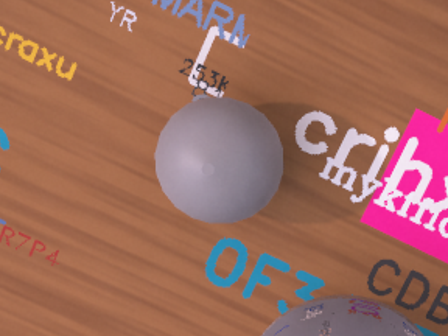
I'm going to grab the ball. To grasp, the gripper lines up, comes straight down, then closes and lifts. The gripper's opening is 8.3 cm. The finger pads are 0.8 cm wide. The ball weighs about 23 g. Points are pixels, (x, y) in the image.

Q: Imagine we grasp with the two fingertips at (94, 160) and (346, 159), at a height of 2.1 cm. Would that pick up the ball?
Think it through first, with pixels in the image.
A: Way in: clear.
The fingers overlap it by 2.1 cm from their tips.
Width at the pads: 4.1 cm
Once gripped, the pads press on it head-on.
Weight: about 23 g
Center of mass: (220, 160), 0.1 cm horizontally from the middle of where it's gripped
The pads can hold that.
Answer: Yes
